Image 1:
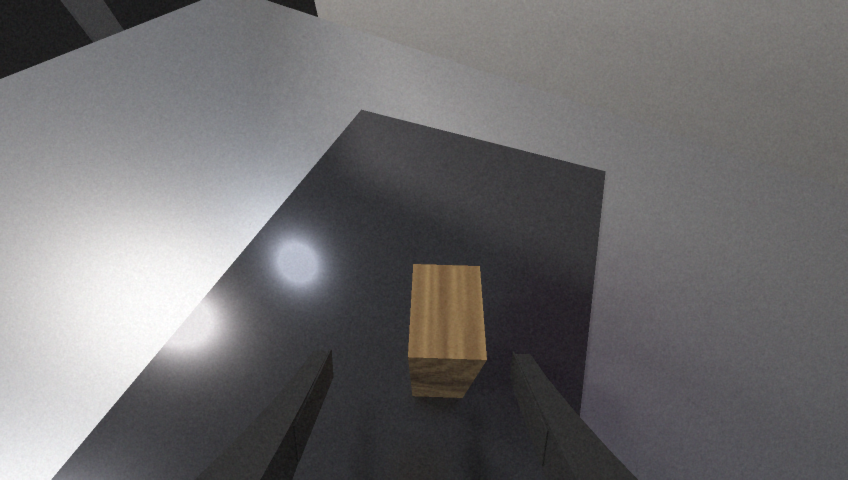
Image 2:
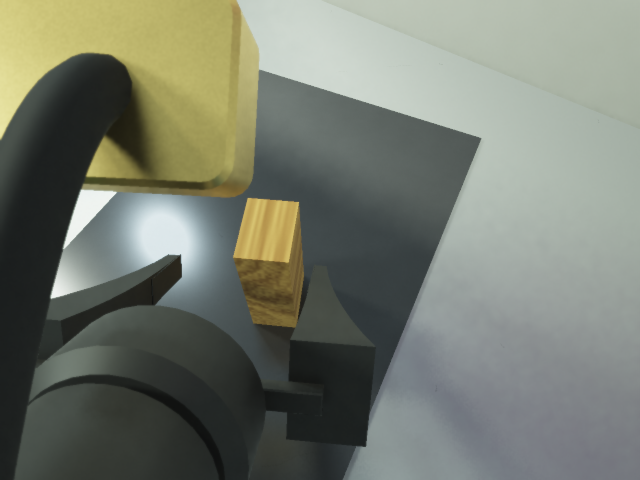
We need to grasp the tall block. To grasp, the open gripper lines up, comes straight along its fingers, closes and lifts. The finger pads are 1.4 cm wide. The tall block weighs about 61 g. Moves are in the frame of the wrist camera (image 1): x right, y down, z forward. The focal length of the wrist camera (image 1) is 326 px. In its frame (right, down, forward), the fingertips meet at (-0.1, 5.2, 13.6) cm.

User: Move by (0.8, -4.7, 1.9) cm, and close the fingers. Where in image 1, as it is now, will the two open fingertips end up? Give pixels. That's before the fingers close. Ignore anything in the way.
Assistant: (360, 248) and (516, 250)

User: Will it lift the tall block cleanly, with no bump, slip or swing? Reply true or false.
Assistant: true
